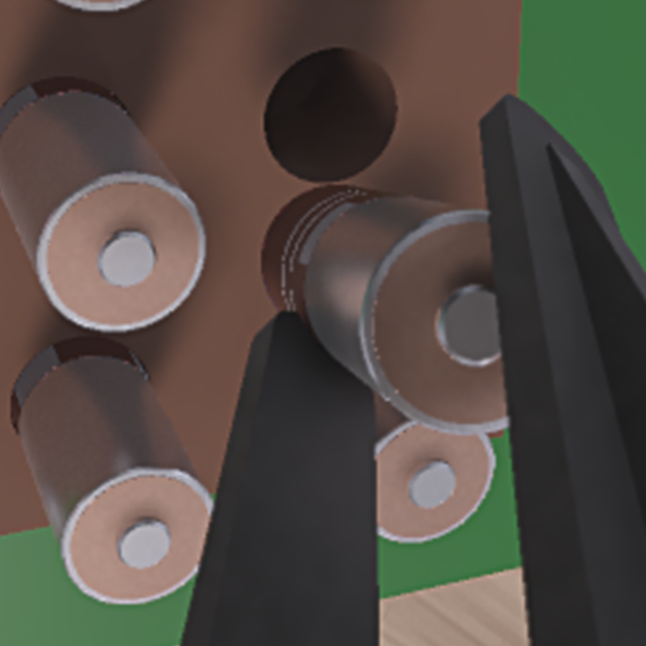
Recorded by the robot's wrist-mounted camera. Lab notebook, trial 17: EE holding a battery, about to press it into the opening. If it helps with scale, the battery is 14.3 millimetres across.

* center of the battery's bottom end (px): (335, 260)
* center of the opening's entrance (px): (331, 116)
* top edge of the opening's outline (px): (330, 48)
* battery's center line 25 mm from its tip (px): (390, 285)
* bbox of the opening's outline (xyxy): [264, 47, 397, 183]
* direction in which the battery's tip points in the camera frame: [-0.20, -0.06, 0.98]
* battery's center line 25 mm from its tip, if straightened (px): (440, 380)
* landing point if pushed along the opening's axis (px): (272, 187)
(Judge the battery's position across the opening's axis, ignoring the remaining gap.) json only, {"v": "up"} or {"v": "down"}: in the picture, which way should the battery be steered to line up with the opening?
{"v": "up"}
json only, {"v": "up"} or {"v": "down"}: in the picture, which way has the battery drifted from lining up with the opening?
{"v": "down"}
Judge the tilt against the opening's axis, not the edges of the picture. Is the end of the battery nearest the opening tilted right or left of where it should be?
right
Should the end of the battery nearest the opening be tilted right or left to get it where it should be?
left
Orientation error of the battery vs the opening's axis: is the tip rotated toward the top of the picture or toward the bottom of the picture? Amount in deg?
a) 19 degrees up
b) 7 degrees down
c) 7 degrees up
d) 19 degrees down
d
